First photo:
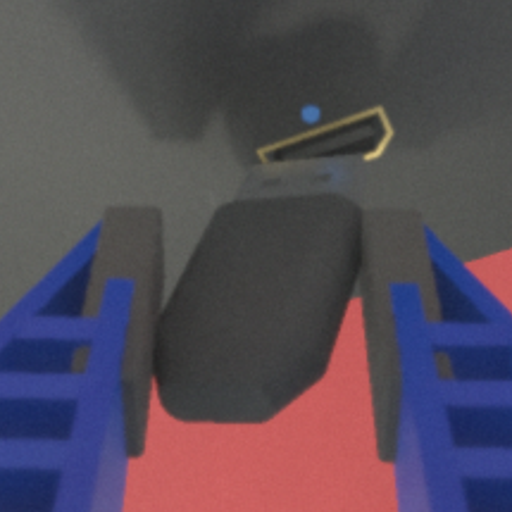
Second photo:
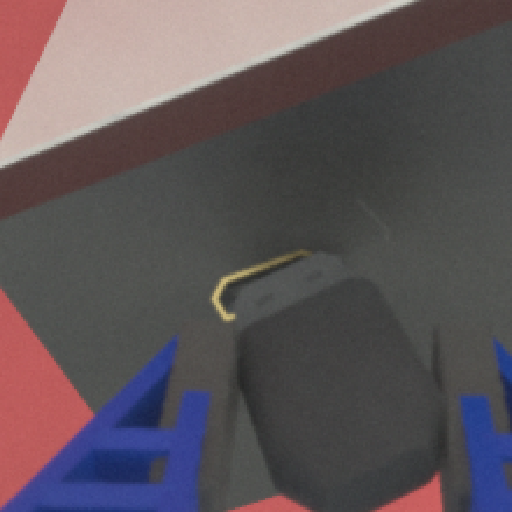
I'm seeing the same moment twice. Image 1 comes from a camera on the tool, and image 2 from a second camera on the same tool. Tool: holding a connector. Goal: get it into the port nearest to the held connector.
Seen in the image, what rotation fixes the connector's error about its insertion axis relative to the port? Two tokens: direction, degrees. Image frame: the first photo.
anticlockwise 5
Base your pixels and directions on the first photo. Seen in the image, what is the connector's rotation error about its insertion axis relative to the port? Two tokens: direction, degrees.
clockwise 5
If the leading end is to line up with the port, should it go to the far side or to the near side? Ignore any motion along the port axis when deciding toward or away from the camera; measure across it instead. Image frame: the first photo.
Near side
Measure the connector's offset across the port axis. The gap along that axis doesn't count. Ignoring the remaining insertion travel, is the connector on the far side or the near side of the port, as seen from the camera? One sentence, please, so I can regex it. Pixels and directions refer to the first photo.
It is on the far side.
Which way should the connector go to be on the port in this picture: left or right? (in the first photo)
right
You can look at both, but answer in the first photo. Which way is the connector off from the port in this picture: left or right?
left
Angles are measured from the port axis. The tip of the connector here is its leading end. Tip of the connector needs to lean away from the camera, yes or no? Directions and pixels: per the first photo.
Yes
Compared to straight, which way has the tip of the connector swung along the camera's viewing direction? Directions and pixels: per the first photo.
Toward the camera
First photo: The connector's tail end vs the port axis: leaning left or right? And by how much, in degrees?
Left, 16 deg
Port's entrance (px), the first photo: (327, 149)
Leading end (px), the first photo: (312, 173)
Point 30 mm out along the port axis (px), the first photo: (337, 324)
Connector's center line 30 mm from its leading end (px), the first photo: (229, 368)
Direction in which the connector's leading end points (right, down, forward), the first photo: [0.32, -0.45, 0.83]
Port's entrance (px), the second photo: (272, 282)
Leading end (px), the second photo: (286, 282)
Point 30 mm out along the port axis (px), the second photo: (262, 479)
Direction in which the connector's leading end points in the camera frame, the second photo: [-0.26, -0.39, 0.88]
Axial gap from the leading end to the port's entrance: 2.4 mm
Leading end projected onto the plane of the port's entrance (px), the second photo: (286, 270)
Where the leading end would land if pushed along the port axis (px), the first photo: (312, 162)
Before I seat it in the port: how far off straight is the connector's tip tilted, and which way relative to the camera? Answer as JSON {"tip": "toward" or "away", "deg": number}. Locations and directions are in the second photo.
{"tip": "away", "deg": 6}
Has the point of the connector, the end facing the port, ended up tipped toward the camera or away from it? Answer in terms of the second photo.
Away from it
